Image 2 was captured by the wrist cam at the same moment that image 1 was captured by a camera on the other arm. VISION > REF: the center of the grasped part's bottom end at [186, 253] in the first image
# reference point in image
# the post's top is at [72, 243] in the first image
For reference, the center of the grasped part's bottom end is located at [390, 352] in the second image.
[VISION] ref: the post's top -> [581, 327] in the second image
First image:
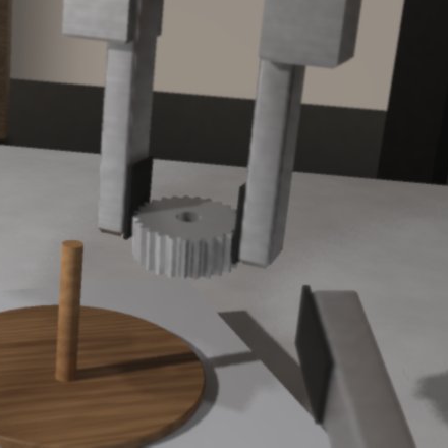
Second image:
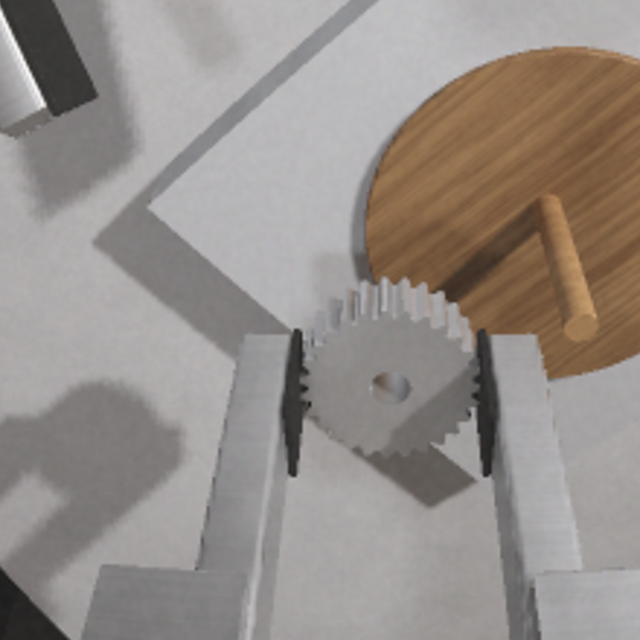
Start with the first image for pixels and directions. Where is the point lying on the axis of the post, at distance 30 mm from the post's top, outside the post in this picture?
[77, 147]
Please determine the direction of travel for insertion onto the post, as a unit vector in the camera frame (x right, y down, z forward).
[-0.07, 0.96, 0.27]
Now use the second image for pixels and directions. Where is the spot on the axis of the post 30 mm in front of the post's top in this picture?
[611, 440]
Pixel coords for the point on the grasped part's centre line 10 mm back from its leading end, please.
[390, 383]
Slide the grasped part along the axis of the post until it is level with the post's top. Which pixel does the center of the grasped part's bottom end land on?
[390, 337]
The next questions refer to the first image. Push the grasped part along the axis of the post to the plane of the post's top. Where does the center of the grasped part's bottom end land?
[185, 267]
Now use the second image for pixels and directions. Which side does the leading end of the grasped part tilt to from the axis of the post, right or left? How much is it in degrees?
1.3° left
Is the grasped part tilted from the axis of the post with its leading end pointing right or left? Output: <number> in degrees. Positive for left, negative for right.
1.3
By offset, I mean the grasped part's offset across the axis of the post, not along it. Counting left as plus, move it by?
-35.7 mm
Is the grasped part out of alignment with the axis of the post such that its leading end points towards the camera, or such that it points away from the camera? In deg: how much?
6.0° away
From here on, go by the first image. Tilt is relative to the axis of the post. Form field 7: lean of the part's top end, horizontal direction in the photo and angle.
Left, 2.6°
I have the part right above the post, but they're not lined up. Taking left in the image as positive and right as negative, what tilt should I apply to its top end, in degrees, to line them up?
-2.6°
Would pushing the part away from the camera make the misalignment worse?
No
